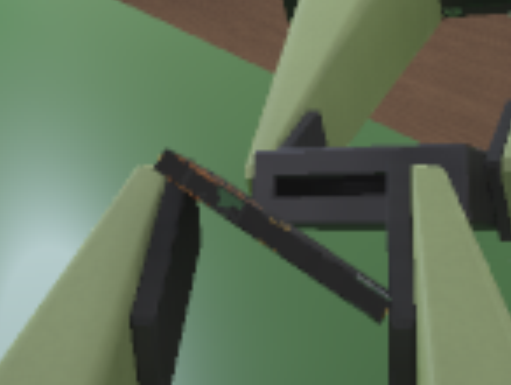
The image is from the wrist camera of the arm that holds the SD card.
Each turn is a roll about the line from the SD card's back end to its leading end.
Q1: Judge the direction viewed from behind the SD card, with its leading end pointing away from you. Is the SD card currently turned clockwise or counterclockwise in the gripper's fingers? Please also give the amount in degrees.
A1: Clockwise, 30°

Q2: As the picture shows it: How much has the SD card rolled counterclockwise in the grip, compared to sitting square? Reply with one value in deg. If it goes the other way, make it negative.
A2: -30

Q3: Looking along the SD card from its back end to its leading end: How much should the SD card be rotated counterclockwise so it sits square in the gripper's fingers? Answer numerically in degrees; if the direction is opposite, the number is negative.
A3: 30
